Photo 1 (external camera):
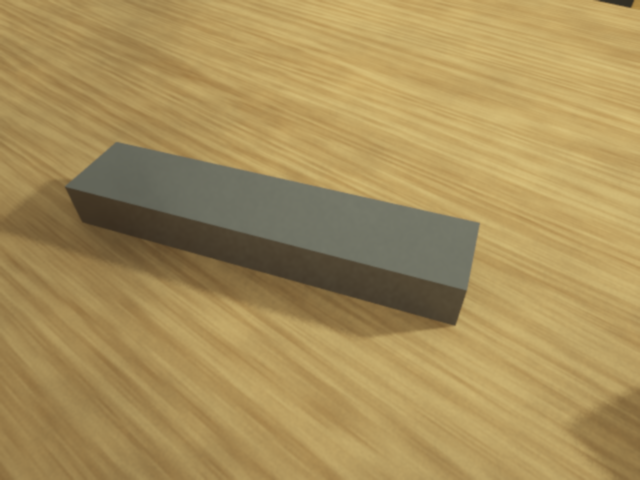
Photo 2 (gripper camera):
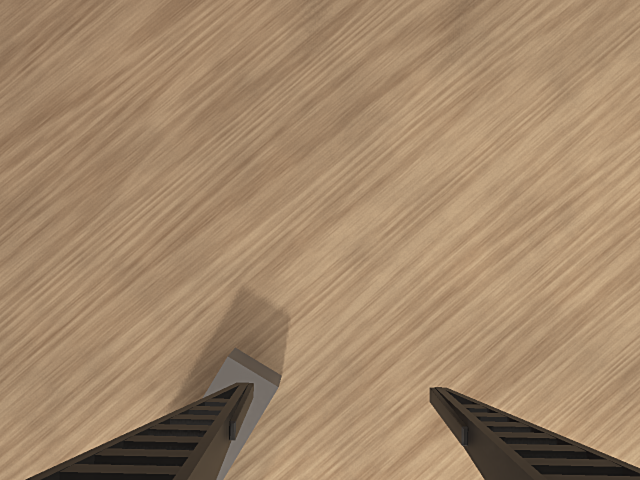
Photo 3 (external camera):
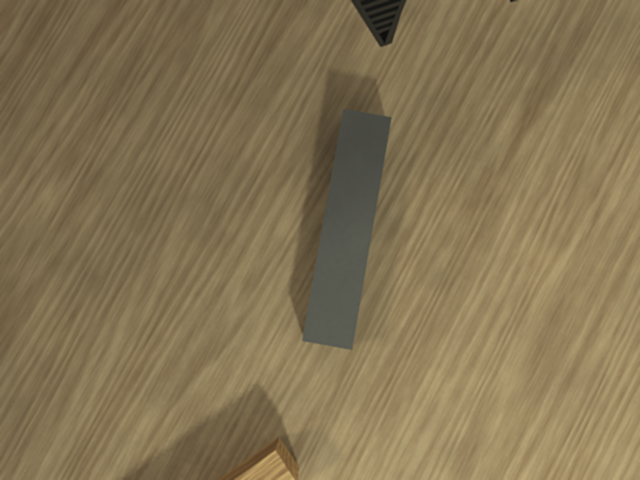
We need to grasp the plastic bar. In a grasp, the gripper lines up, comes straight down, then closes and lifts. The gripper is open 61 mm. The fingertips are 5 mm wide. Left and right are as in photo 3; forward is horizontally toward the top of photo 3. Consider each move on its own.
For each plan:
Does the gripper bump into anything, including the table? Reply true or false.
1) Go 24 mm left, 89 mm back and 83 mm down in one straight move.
true
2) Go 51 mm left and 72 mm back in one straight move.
false
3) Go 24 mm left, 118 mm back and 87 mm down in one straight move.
true
